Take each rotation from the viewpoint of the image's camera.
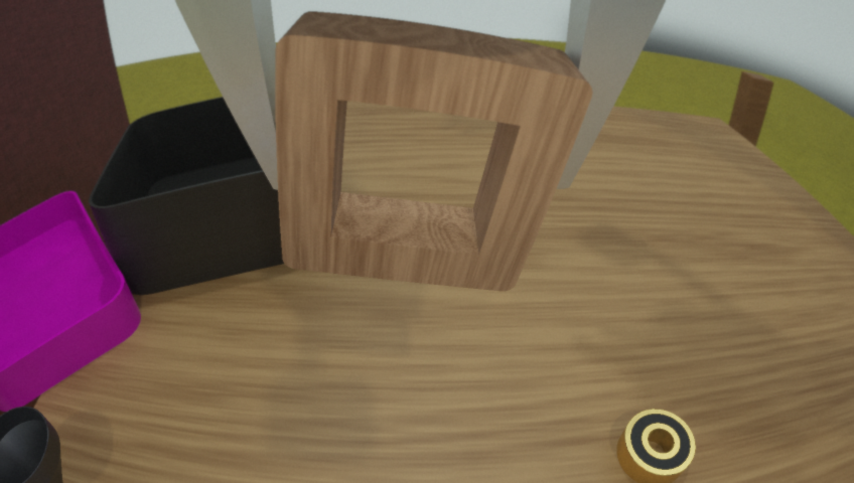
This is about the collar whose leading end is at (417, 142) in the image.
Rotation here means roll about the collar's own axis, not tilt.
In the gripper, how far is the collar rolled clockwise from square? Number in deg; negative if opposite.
9.1
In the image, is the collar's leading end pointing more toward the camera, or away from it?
Away
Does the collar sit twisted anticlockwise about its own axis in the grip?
No
